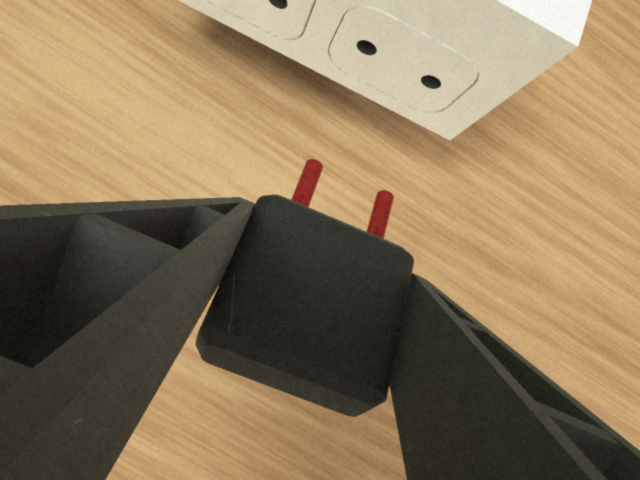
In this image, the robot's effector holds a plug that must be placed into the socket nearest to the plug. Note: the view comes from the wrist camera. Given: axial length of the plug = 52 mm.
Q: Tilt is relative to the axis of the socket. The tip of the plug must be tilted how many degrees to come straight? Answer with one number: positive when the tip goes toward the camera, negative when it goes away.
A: +18.4°

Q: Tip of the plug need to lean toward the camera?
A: Yes

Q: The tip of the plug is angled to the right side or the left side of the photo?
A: It is angled to the left side.

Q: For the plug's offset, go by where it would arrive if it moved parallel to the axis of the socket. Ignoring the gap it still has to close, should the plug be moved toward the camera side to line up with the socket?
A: Yes

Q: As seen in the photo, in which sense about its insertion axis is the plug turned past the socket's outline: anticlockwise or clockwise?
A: anticlockwise

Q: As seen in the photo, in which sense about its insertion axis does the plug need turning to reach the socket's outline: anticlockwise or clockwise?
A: clockwise

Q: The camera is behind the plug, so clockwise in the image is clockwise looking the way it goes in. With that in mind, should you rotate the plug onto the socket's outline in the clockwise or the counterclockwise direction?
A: Rotate it in the clockwise direction.
